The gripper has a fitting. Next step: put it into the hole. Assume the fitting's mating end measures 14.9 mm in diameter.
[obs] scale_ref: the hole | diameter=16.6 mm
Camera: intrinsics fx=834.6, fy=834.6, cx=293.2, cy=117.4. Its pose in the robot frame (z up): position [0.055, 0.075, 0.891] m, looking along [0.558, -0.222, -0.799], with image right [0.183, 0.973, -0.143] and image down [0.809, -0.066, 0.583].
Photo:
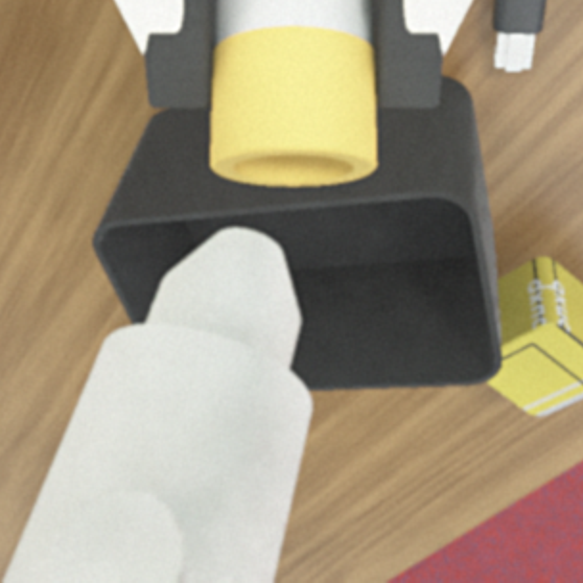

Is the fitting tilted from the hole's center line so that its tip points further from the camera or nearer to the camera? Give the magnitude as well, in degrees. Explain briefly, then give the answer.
If it were straight, the fitting would be seen about 83° from end-on
It's seen about 58° from end-on
Its tail end leans 83 - 58 = 25° nearer to the camera, so its tip points further from the camera
So: 25° further

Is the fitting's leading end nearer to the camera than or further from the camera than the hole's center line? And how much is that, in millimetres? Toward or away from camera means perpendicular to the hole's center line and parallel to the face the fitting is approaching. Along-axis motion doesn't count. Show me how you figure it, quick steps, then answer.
Tip at [248, 250], hole at [293, 169]
Gap along the axis ≈ 13.8 mm
Pushed straight in, it lands at [249, 128]
Its miss has a component of 39.9 px nearer to the camera
Scale that way ≈ 1.96 px/mm
Offset = 39.9 / 1.96 = 20.4 mm
So: 20.4 mm nearer

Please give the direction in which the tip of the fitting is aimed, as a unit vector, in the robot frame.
[-0.17, 0.12, -0.98]

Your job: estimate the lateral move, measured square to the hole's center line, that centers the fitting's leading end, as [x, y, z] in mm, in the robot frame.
[16.6, 0.1, -13.0]

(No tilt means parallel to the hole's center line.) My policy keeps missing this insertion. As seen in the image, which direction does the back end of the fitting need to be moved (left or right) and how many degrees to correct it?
Right, 14 degrees

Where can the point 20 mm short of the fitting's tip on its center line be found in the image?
[191, 426]

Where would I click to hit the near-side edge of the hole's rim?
[295, 154]

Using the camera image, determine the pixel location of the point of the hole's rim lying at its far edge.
[292, 181]

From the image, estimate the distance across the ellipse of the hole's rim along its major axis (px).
121

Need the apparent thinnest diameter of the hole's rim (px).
27

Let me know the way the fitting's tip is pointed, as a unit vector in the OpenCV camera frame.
[0.23, -0.72, 0.66]

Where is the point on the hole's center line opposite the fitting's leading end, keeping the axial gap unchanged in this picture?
[293, 270]

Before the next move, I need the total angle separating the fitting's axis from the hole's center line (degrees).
29
